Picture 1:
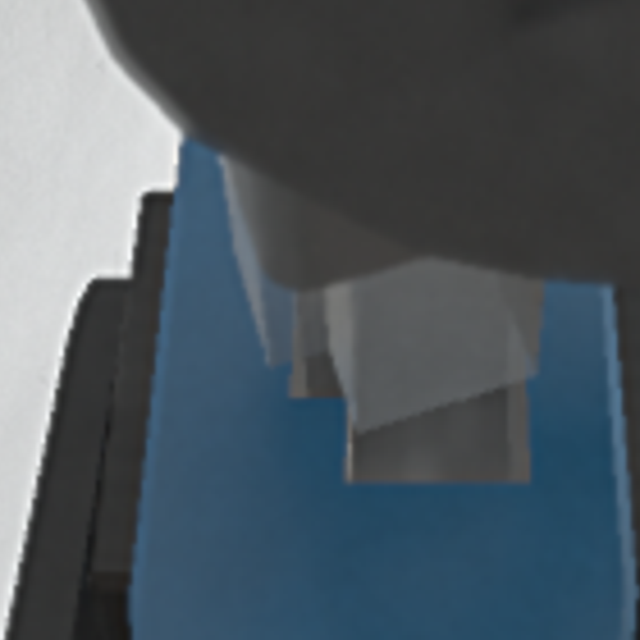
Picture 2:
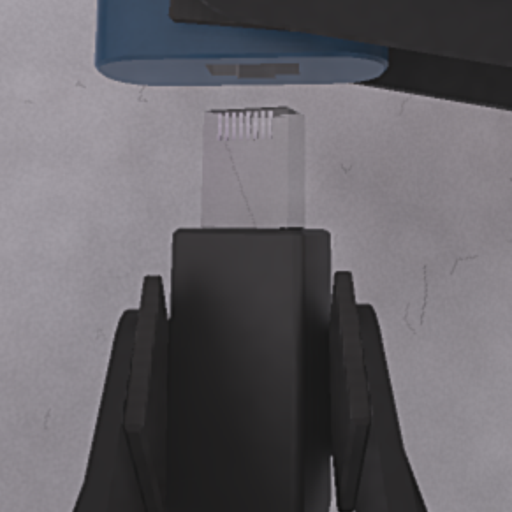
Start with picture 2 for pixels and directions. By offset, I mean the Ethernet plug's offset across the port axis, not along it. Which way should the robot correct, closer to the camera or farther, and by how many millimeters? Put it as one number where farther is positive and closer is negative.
-2 mm
